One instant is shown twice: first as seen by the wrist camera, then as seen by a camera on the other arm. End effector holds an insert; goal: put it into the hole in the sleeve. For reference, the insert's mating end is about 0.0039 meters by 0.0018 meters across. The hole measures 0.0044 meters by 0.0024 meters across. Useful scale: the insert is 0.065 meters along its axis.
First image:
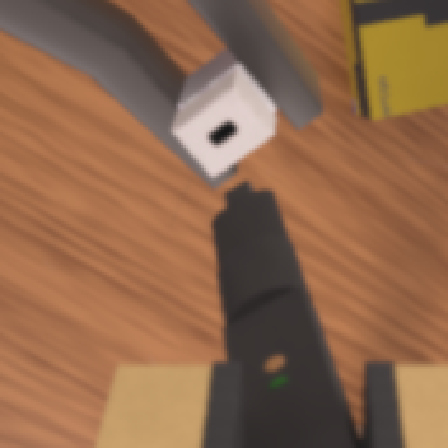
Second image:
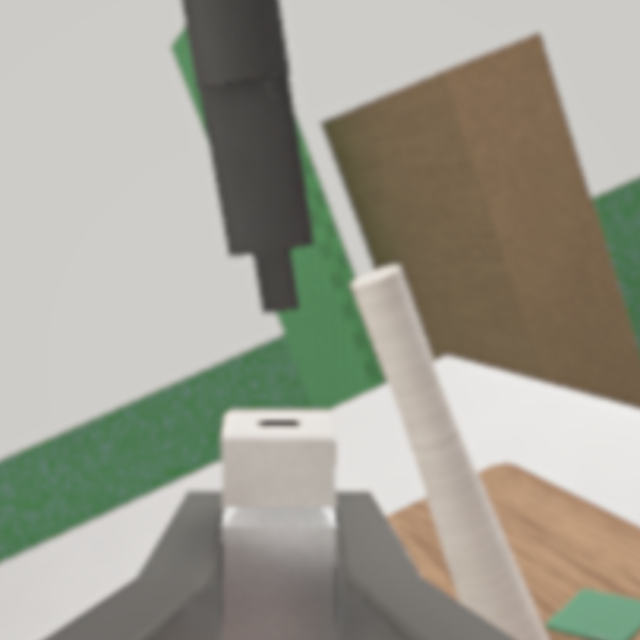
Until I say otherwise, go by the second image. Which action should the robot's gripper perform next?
Tilt the insert's rear end 9 deg right, pivoting on its leading end. Turn it 9 deg counterclockwise, as seen from its rear end. Shift the insert 5 mm to the near side. Then push it straight in.
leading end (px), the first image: x=238, y=191
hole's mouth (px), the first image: x=222, y=133
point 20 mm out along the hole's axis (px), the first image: x=211, y=197
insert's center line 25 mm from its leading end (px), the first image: x=258, y=274
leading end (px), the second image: x=281, y=310
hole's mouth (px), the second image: x=279, y=423
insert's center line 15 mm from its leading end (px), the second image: x=256, y=161
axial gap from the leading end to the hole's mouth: 11 mm
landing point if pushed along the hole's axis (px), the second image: x=281, y=410
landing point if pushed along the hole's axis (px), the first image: x=242, y=158

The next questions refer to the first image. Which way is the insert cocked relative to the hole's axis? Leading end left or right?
left
